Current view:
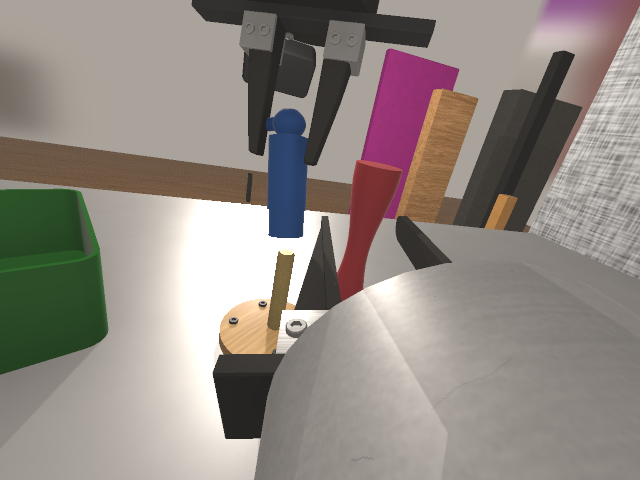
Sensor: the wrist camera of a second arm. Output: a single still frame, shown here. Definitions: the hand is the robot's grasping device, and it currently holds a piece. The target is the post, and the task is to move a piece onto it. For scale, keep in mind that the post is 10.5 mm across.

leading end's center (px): (285, 235)
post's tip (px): (286, 252)
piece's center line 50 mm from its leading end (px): (288, 144)
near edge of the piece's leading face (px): (284, 238)
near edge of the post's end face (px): (286, 254)
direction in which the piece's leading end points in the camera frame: [-0.04, 0.99, 0.12]
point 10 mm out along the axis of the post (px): (289, 236)
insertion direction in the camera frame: [-0.18, 0.92, 0.36]
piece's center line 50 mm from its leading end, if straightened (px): (300, 144)
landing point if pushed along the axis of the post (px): (282, 256)
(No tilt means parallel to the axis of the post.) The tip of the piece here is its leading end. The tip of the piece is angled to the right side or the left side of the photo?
It is angled to the right side.
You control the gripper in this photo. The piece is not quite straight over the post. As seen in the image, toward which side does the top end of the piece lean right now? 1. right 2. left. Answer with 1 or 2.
2
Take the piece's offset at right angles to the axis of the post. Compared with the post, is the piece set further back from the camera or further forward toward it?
Further forward
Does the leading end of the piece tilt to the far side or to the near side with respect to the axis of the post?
near side
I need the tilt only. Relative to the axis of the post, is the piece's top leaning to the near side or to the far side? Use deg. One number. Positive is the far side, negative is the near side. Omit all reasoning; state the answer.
15
